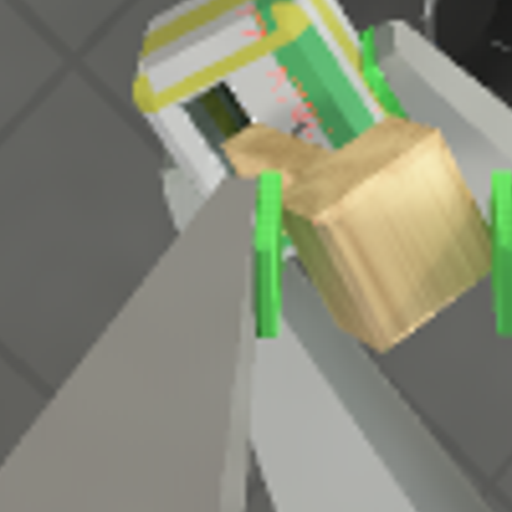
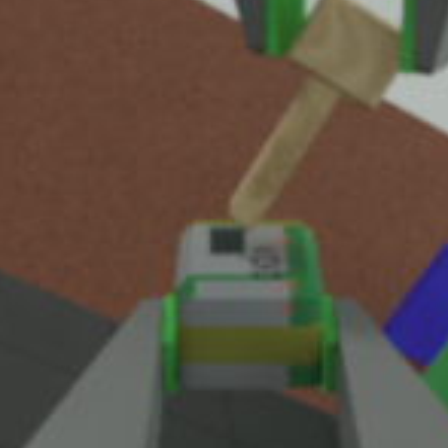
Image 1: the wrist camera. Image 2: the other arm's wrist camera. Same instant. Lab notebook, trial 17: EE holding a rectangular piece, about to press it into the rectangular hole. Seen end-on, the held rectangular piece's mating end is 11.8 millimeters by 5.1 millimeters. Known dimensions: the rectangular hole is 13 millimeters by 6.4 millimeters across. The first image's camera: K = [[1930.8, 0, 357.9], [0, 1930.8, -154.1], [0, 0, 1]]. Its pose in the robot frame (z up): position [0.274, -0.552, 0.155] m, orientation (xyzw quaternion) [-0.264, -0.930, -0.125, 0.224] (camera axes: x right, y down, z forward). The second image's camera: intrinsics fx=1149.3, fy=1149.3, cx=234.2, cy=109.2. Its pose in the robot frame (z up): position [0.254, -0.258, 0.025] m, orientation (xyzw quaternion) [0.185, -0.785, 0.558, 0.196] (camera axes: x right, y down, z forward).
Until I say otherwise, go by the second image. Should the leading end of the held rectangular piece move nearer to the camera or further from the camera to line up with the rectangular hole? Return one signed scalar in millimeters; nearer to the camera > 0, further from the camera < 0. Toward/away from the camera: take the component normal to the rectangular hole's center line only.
-3.7
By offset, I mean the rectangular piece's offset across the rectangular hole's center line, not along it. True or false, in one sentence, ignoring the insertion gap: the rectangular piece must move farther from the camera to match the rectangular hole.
True, it must move farther from the camera.
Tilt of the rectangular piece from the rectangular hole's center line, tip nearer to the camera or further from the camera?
Nearer
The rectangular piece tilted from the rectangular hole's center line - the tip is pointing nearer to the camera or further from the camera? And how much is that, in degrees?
3° nearer
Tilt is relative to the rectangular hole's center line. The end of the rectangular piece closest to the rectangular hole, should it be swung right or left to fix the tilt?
It should be swung right.
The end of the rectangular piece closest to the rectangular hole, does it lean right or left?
It leans left.
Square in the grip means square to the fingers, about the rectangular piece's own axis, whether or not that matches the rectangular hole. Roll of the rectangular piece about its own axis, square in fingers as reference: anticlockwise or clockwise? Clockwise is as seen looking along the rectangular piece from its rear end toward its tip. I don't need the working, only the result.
Anticlockwise
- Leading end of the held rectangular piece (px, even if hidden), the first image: (259, 172)
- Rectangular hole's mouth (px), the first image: (229, 135)
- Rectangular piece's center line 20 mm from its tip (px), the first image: (327, 203)
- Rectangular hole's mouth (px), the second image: (227, 239)
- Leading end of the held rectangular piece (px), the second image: (241, 216)
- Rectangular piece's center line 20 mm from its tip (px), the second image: (302, 120)
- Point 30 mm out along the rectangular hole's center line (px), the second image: (226, 76)
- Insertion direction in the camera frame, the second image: [0.00, 0.96, 0.27]
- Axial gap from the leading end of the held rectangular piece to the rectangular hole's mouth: 5.9 mm
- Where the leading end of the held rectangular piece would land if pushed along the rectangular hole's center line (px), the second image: (241, 247)
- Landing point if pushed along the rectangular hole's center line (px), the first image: (262, 148)
